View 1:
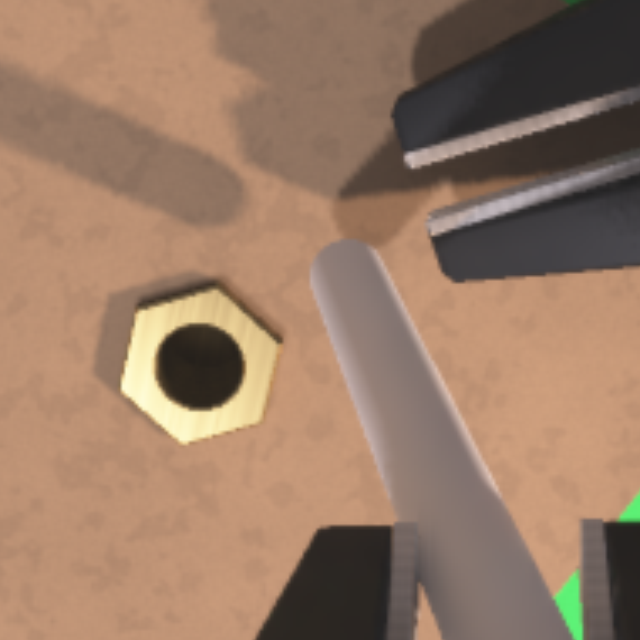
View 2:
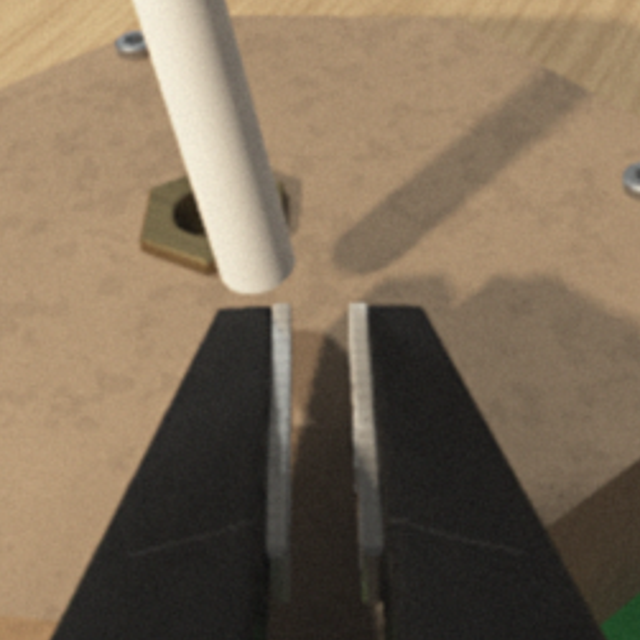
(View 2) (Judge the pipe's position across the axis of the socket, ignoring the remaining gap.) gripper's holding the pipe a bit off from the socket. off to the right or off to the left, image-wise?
to the right

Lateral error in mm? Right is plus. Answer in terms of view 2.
4 mm

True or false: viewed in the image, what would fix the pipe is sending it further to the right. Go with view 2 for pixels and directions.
False

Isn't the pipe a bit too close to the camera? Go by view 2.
Yes

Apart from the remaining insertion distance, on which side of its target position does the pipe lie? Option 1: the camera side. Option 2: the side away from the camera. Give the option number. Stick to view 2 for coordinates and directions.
1

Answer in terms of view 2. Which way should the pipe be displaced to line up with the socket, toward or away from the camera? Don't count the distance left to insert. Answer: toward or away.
away

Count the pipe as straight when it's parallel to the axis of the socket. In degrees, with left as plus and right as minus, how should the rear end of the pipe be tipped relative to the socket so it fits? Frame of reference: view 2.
-7°

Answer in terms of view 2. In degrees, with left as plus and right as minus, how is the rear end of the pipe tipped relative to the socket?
+7°

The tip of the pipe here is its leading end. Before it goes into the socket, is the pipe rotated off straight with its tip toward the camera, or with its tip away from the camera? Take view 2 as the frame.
It's rotated with its tip away from the camera.

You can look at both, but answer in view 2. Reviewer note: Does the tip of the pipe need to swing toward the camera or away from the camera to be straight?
The tip needs to swing 4° toward the camera.
